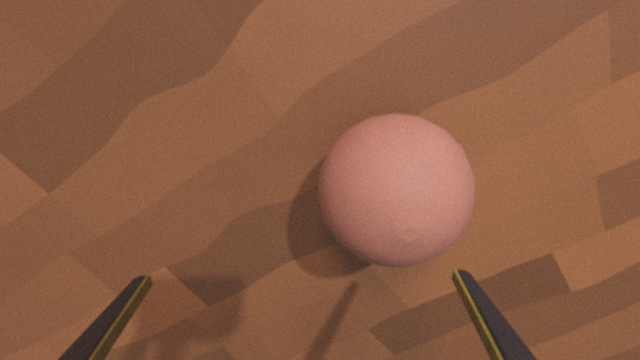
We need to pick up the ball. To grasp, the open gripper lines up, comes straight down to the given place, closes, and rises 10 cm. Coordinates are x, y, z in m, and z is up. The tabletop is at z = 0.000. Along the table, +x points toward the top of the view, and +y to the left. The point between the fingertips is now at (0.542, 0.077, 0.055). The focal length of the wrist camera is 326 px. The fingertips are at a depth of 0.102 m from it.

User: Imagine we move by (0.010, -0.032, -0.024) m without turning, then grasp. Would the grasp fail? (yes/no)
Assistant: no

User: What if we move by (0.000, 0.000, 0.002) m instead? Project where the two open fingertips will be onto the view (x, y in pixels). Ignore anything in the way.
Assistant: (149, 283) and (454, 278)

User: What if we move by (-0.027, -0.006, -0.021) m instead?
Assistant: (205, 291) and (436, 288)

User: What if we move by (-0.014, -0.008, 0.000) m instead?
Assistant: (184, 310) and (468, 306)

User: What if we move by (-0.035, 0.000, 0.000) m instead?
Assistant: (173, 351) and (434, 348)

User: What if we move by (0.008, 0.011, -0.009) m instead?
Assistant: (128, 240) and (413, 234)

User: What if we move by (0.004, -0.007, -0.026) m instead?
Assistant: (199, 221) and (447, 215)

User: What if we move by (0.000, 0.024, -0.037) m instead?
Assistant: (137, 215) and (362, 209)
